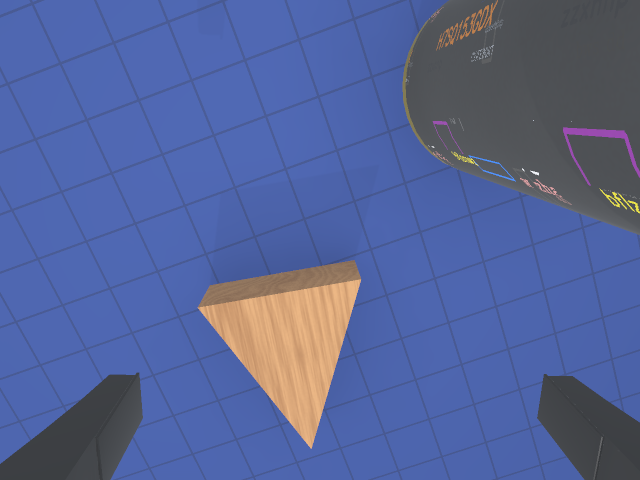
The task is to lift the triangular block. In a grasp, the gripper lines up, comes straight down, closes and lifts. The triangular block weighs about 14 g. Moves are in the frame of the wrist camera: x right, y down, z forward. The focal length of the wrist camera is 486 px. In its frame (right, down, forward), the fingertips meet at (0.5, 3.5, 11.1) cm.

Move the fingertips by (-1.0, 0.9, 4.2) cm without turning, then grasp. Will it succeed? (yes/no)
yes
